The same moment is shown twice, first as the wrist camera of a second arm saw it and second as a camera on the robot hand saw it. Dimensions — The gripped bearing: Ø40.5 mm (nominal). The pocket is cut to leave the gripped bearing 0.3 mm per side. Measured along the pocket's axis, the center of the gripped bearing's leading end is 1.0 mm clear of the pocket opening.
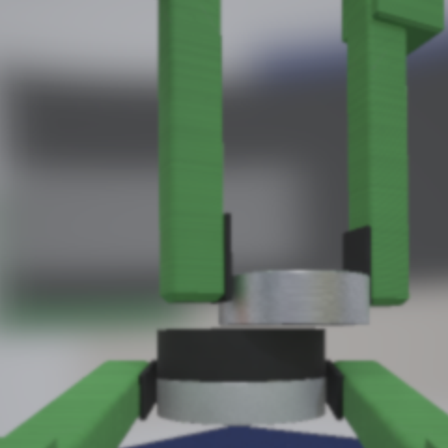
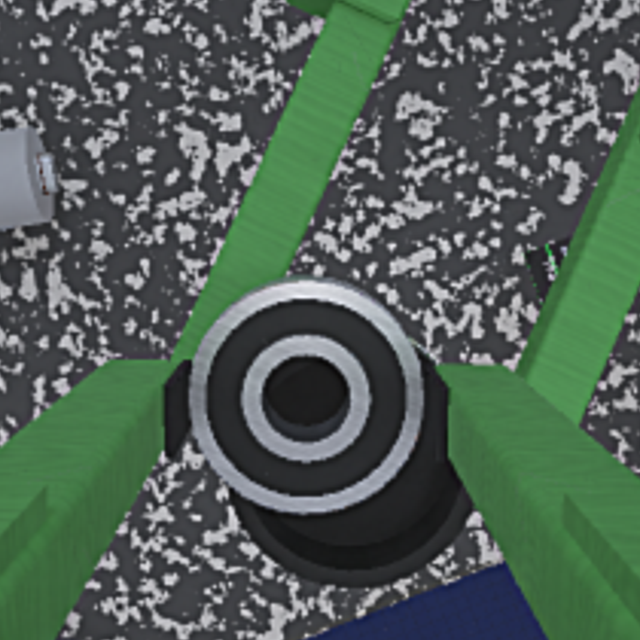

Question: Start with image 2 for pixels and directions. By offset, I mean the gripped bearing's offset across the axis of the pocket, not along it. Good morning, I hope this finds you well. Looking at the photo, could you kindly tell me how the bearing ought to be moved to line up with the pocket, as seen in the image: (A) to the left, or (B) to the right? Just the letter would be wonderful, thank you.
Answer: B
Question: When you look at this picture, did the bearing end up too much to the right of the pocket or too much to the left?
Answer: left
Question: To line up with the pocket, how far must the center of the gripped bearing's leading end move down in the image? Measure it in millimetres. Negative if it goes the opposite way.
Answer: 15
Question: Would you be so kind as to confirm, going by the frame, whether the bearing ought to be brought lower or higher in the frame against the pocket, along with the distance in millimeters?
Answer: Lower, 15 mm
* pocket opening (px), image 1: [240, 329]
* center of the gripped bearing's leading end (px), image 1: [293, 324]
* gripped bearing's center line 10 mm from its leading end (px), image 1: [293, 288]
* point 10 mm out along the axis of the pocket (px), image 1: [240, 294]
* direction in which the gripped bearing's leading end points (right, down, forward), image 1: [0.00, 1.00, 0.00]
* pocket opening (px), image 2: [353, 464]
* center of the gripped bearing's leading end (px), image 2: [306, 385]
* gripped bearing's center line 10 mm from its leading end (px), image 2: [306, 396]
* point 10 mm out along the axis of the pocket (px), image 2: [355, 480]
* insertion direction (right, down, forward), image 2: [0.01, -0.10, 0.99]
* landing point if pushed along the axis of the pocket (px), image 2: [306, 384]
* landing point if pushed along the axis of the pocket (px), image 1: [293, 328]
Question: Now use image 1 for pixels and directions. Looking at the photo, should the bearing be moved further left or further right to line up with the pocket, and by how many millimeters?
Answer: Further left, 15 mm
